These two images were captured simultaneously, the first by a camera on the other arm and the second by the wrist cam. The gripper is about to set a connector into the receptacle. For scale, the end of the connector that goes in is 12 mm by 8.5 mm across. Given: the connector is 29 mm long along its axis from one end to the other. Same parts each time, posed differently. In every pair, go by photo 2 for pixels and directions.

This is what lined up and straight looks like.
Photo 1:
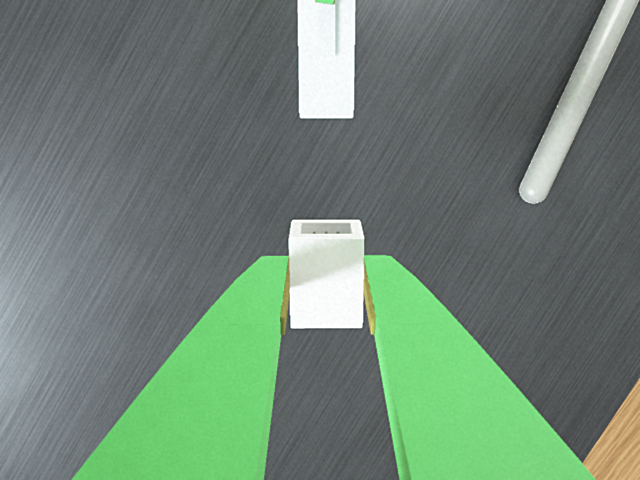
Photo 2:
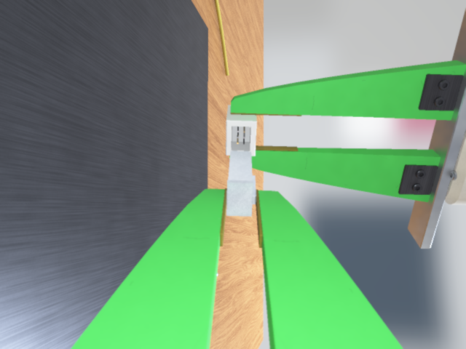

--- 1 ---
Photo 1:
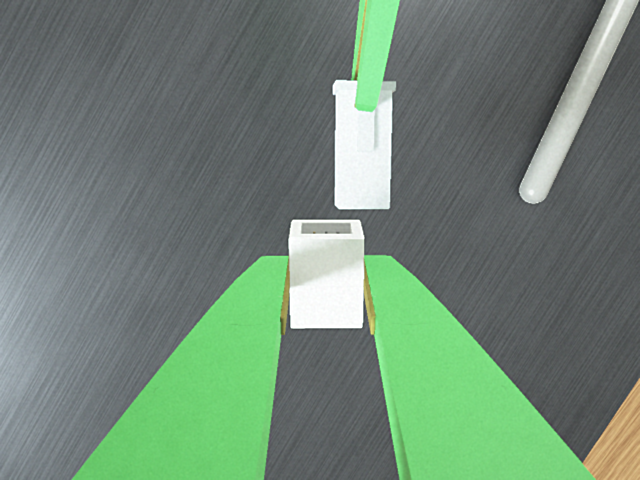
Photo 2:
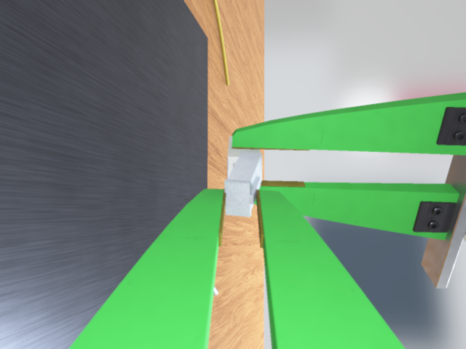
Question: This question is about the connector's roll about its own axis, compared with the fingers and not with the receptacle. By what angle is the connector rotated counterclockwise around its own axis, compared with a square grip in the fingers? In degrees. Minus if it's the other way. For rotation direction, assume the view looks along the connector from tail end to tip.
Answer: 3

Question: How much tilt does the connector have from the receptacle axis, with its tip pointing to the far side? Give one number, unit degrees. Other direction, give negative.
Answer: 1

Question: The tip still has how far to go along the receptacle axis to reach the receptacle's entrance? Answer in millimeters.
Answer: 6 mm

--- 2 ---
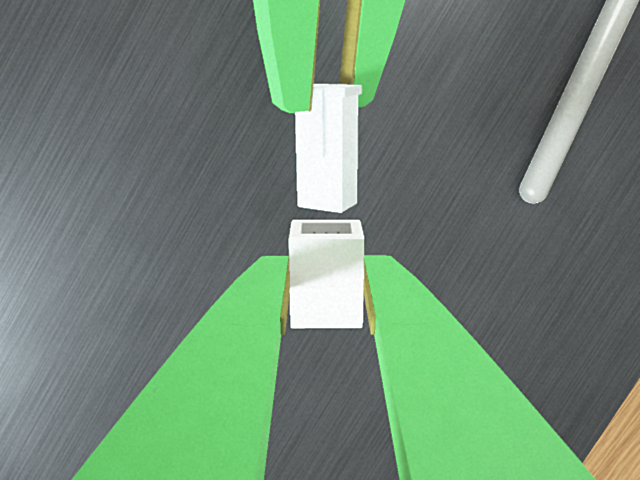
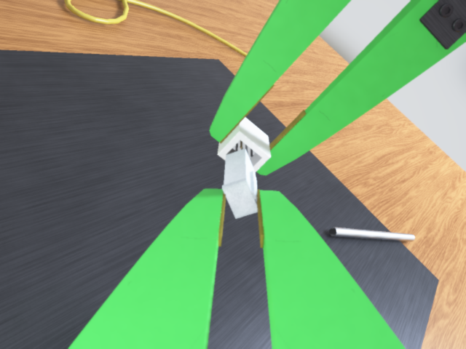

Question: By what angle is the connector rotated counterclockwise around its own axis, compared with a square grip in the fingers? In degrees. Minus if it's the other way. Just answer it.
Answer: 22

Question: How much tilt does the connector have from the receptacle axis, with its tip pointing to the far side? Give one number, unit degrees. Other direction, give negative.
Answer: 0

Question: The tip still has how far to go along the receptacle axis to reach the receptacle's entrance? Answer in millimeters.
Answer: 5 mm
